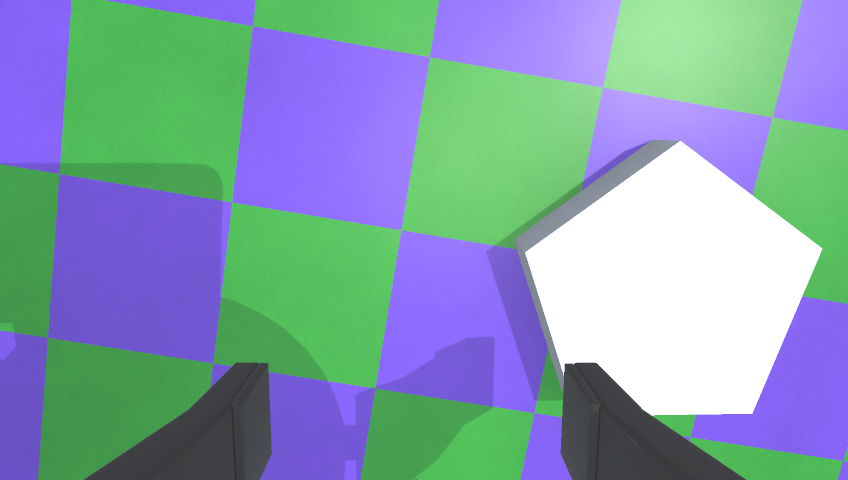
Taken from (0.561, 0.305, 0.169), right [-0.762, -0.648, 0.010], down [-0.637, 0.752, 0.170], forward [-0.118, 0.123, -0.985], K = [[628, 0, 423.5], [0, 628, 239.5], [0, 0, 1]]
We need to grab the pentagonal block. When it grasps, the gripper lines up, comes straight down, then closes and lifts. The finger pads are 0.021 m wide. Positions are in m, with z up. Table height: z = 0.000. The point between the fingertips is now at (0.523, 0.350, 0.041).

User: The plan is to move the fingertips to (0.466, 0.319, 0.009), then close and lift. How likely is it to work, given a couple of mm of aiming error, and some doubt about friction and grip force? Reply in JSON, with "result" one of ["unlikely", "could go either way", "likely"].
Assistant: {"result": "likely"}
